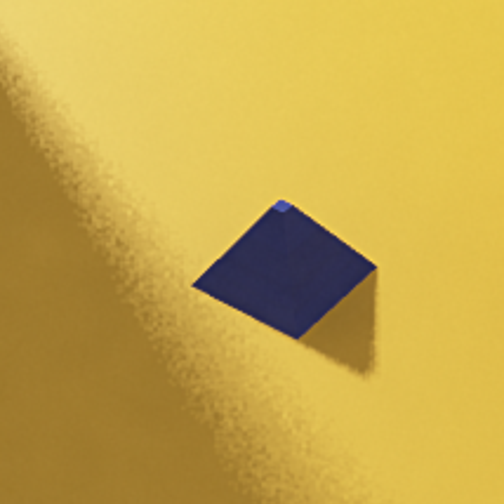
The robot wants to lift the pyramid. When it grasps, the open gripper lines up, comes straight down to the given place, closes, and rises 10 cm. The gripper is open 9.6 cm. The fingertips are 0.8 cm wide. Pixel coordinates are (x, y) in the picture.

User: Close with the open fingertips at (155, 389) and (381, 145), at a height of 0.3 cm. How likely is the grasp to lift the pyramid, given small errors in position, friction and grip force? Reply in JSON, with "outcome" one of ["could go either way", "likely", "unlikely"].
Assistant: {"outcome": "could go either way"}
